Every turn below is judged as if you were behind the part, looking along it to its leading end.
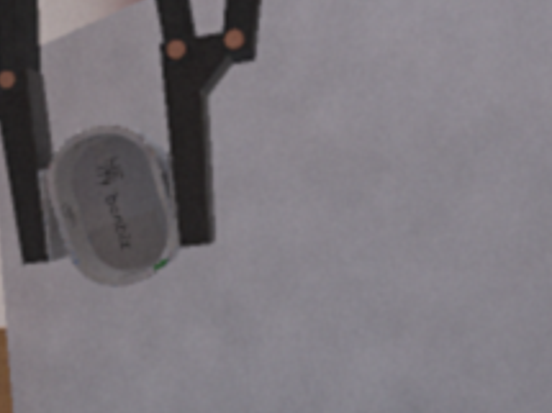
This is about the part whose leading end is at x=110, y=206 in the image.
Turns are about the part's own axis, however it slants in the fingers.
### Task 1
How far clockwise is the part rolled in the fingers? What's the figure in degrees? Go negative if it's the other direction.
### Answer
11
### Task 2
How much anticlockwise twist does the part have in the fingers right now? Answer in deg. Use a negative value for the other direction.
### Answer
-11
